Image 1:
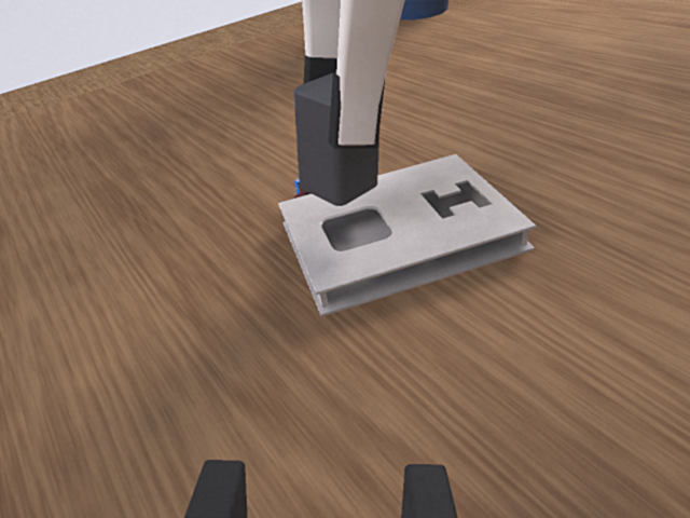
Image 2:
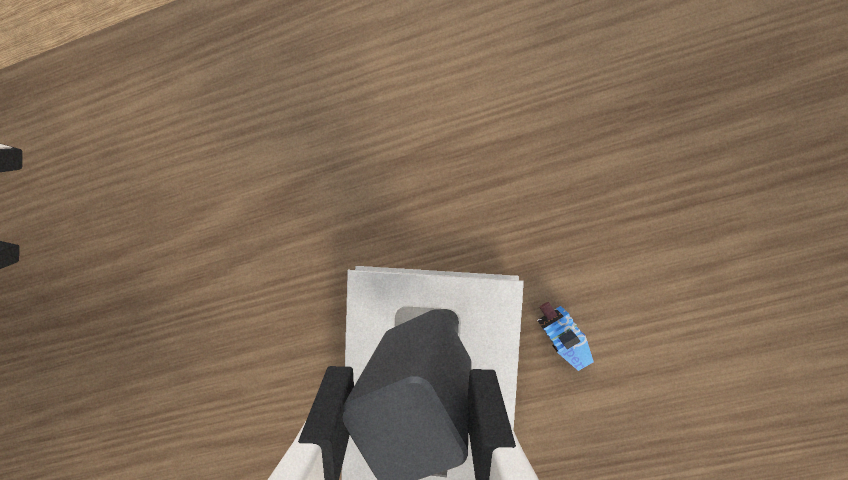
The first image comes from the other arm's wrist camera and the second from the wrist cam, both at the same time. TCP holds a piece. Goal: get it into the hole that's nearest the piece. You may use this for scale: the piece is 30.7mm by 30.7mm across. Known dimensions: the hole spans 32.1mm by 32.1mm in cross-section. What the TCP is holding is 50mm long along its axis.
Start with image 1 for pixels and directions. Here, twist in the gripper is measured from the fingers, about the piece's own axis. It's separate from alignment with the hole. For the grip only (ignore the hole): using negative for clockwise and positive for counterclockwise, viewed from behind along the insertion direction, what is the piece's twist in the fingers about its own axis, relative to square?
30°
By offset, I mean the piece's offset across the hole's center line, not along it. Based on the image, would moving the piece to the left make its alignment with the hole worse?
Yes
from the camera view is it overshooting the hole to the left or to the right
to the left
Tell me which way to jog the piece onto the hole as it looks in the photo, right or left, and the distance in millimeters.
Right, 5.4 millimeters
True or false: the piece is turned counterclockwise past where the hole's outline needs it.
True
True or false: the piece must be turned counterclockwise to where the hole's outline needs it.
False
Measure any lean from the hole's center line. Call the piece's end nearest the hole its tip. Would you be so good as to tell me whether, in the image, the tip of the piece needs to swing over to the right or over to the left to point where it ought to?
It needs to swing 8° over to the right.
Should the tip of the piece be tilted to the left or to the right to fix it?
The tip should be tilted to the right.
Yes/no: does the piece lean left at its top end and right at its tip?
no
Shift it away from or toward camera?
Toward
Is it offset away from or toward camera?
Away
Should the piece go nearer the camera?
Yes
